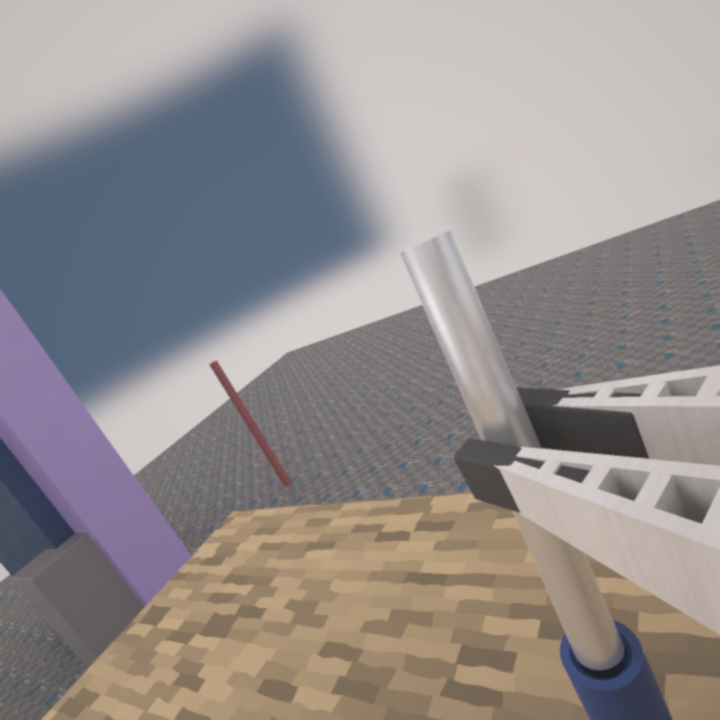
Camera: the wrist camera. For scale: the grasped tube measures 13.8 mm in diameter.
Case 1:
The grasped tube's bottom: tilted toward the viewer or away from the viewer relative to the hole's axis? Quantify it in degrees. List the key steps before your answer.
Bottom at [598, 649]
50 mm back along its center line: [536, 503]
If it were straight, that would be at [537, 516]
The difference has a component of 13.9 px away from the viewer
At about 2.49 px/mm, that's 13.9 / 2.49 = 5.6 mm
Its top leans asin(5.6 / 50) = 6° that way, so its bottom points toward the viewer
Final answer: Toward, 6 degrees
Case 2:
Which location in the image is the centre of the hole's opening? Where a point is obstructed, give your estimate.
[599, 651]
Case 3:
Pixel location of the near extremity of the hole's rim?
[610, 673]
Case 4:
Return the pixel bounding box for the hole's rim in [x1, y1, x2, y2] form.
[574, 629, 626, 674]
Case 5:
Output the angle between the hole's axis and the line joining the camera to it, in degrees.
38 degrees
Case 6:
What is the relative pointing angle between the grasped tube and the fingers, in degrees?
96 degrees
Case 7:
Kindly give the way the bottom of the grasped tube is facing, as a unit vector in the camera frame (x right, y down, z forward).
[0.42, 0.90, 0.15]
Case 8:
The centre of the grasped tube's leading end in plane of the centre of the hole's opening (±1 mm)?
Yes
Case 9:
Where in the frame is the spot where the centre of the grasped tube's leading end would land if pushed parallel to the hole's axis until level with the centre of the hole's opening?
[599, 651]
